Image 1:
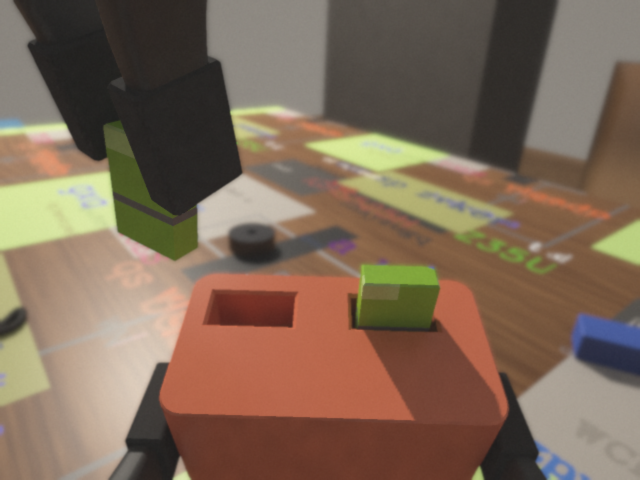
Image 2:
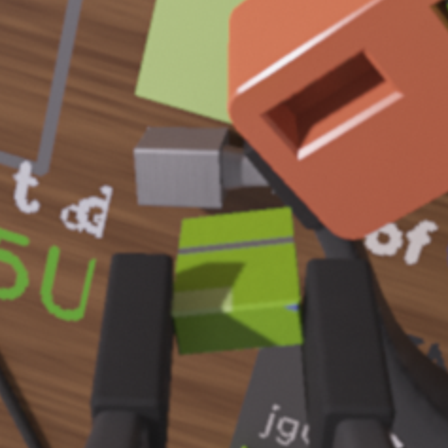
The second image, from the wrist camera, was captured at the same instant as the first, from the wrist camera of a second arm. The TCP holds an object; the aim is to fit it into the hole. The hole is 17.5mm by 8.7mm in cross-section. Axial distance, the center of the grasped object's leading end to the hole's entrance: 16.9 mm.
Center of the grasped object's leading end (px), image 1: x=157, y=241
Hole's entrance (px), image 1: x=252, y=308
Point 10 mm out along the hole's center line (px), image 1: x=248, y=273
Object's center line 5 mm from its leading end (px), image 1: x=155, y=218
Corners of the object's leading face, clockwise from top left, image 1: x=117, y=234, x=142, y=222, x=198, y=249, x=175, y=263
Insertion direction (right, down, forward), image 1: [-0.02, 0.76, 0.65]
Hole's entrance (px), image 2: x=330, y=105
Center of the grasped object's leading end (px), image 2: x=239, y=231
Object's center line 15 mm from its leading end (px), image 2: x=238, y=296
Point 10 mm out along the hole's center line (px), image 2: x=337, y=144
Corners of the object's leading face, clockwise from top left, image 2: x=183, y=218, x=290, y=206, x=295, y=244, x=189, y=255
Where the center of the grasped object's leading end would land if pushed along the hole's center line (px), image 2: x=238, y=157
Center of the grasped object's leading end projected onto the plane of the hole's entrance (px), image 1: x=174, y=302
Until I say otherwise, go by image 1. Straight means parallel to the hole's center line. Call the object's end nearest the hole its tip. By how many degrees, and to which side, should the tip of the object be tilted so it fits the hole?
8.2° to the right
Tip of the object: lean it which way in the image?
Right
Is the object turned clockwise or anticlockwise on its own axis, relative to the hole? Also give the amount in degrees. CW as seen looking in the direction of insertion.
Clockwise, 29.6°
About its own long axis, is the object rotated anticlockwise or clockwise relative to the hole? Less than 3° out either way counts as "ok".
Clockwise
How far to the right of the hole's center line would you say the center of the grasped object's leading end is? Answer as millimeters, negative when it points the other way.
-15.3
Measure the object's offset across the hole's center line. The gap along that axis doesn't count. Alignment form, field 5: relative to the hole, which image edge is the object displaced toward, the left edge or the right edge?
Left edge
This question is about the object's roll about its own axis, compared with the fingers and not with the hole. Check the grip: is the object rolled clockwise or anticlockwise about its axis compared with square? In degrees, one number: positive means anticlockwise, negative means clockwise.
+9.6
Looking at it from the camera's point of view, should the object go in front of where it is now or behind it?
front
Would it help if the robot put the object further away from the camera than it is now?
No
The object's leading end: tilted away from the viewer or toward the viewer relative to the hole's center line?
Toward
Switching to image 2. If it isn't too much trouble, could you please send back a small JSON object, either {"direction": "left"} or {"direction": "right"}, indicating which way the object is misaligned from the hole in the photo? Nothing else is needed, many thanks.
{"direction": "left"}
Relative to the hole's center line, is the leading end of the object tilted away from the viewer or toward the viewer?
Away
